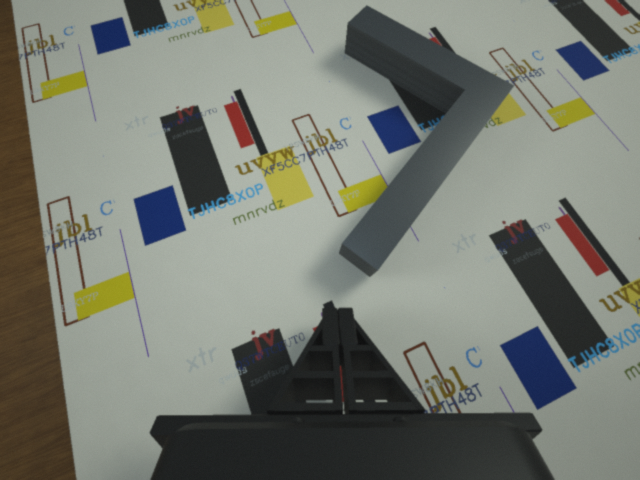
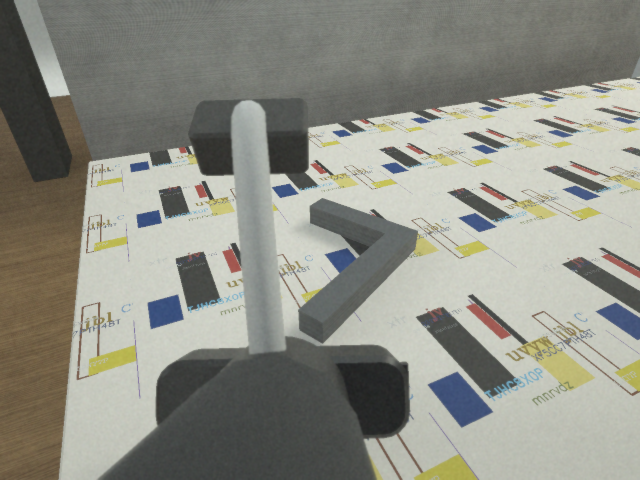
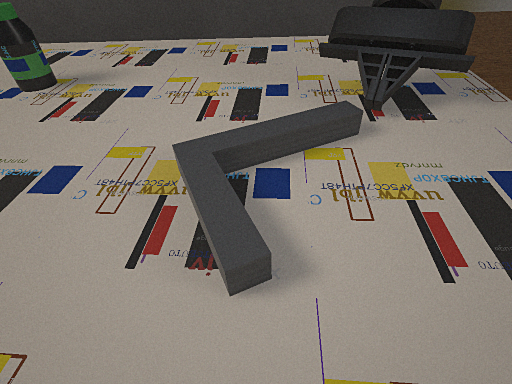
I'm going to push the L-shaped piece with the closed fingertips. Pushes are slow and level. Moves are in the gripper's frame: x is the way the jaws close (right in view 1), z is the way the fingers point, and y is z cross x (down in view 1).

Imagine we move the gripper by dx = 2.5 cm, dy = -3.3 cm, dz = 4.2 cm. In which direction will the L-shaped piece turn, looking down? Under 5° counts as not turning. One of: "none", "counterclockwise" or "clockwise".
none

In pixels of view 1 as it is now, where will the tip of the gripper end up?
(378, 221)

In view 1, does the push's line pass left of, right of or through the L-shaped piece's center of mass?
Through it
